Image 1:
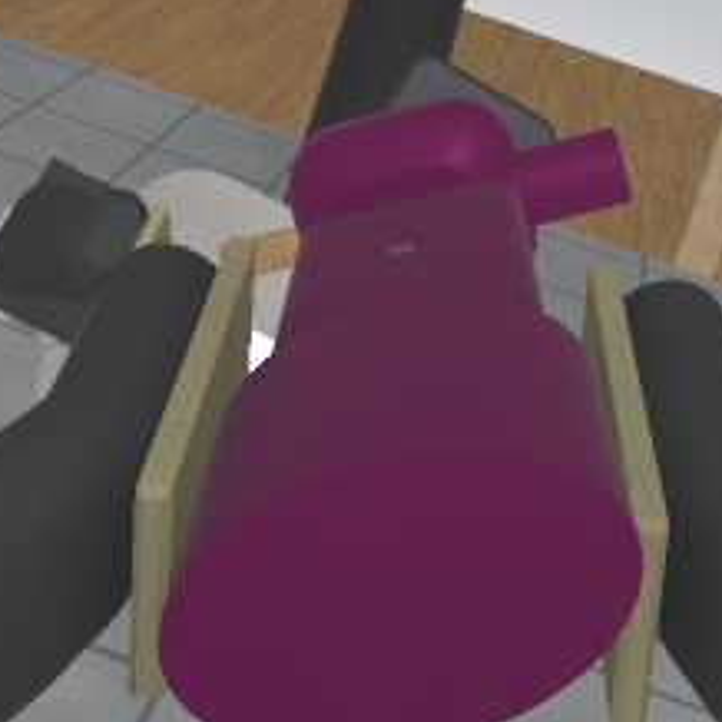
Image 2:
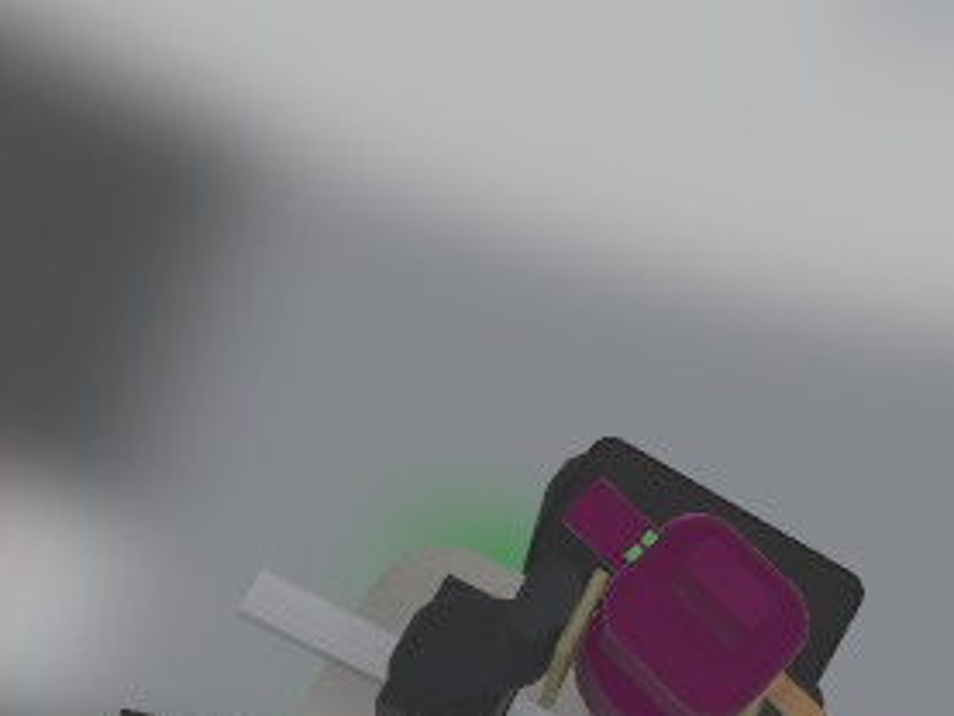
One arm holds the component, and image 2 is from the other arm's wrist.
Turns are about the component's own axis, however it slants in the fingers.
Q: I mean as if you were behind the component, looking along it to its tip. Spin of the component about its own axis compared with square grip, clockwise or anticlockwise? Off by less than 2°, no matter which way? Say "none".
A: Anticlockwise

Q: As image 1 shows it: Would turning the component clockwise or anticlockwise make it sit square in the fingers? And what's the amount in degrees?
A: Clockwise, 18°

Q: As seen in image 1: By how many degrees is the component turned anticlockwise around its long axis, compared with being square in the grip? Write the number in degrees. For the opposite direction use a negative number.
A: 18
